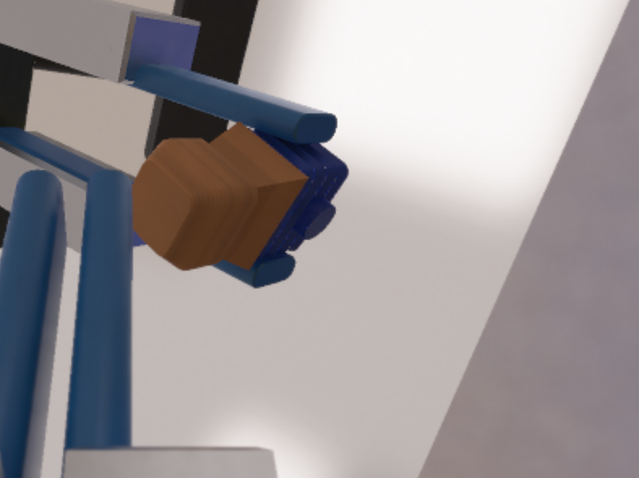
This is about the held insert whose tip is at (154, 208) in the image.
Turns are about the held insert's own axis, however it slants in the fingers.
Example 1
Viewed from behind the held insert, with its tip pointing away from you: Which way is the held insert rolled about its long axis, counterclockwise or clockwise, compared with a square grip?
counterclockwise
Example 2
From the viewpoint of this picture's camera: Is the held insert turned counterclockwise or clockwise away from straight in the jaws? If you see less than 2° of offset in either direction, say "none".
clockwise
